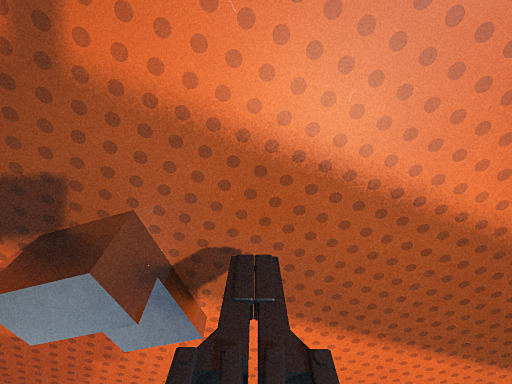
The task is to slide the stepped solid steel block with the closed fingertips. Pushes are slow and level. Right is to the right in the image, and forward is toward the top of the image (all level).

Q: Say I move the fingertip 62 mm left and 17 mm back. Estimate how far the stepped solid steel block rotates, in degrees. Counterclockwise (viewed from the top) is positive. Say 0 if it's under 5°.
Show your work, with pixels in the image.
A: The push goes from (254, 264) to (134, 287).
In the image, it goes mostly left.
The center of mass is at (110, 290). Projected to the push's height, it's at (106, 296).
The push's line passes through the center of mass.
Pushing left, through the center of mass, slides it with almost no turn.
Answer: 0
